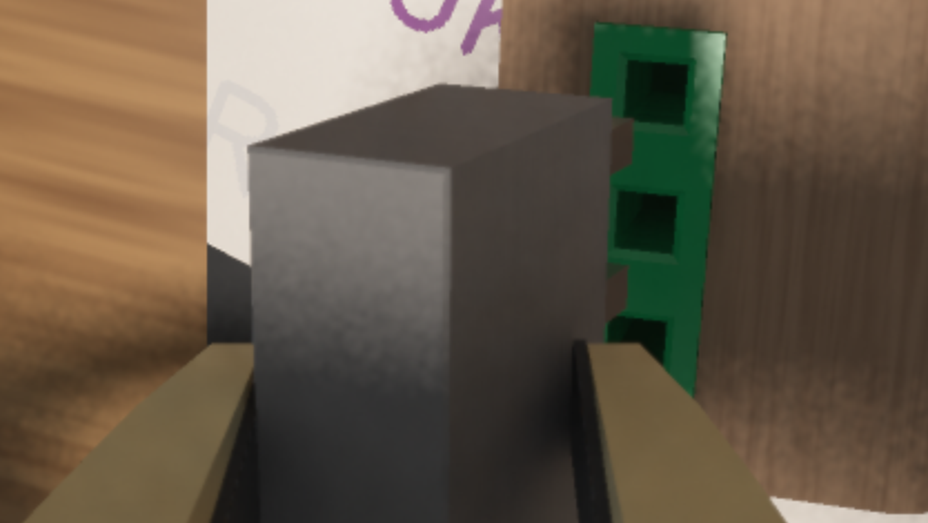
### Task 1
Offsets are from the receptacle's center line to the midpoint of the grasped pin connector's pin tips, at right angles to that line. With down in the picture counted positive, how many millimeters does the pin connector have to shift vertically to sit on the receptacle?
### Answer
-0.8 mm
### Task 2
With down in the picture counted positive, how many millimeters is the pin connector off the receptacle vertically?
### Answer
0.8 mm
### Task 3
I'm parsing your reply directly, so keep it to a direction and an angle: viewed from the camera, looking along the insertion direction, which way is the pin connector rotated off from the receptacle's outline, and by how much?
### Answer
counterclockwise 2°
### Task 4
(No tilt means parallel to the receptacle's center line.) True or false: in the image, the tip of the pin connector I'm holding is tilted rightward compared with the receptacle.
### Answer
True
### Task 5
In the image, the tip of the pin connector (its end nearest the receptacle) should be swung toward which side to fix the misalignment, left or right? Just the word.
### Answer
left
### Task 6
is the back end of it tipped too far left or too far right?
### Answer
left
